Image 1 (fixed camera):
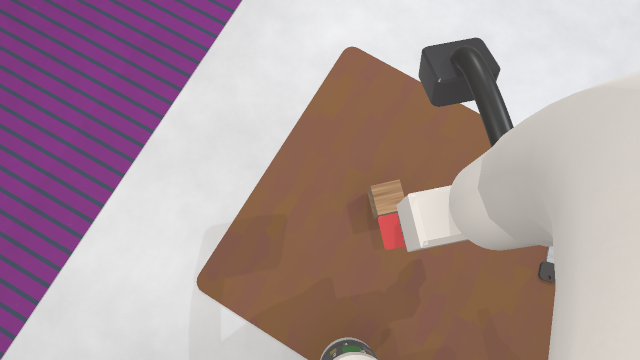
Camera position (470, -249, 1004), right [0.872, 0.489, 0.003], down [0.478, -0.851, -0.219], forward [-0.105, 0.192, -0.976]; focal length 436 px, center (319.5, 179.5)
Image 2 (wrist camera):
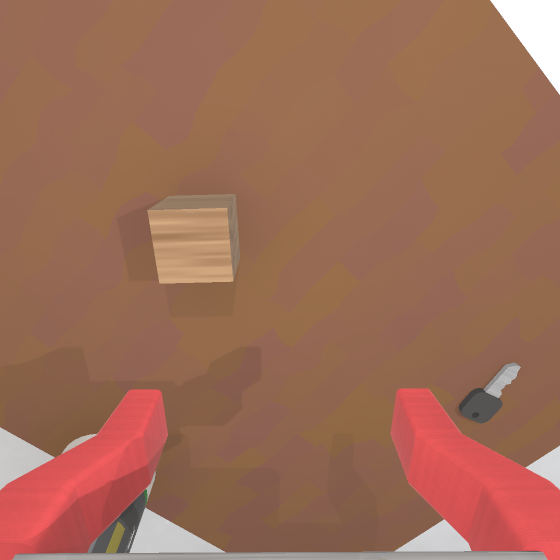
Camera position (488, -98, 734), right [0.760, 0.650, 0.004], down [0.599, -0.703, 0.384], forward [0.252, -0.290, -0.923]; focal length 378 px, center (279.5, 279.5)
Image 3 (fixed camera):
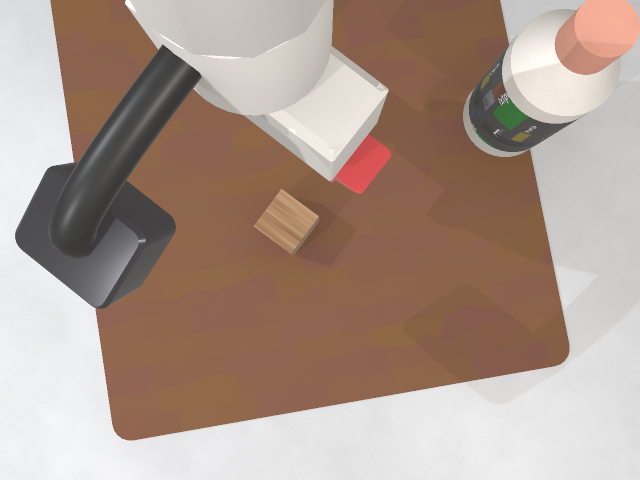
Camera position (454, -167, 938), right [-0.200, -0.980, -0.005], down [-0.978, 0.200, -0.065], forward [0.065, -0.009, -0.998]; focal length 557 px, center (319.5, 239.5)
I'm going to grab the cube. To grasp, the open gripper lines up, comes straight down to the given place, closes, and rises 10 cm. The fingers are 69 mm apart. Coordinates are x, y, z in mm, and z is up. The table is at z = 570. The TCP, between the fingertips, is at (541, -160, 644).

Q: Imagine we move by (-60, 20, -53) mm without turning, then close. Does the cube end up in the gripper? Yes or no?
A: Yes

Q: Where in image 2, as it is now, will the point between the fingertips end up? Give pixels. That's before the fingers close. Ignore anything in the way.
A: (192, 201)

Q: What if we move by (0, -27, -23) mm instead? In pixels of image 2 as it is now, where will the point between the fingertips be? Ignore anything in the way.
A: (232, 414)

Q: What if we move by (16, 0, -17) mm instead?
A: (313, 403)

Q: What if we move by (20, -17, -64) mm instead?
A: (288, 363)

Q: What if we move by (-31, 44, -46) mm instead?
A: (292, 206)

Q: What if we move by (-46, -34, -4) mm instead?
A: (94, 394)

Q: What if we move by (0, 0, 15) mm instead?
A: (279, 453)

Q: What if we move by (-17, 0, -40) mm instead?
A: (246, 319)
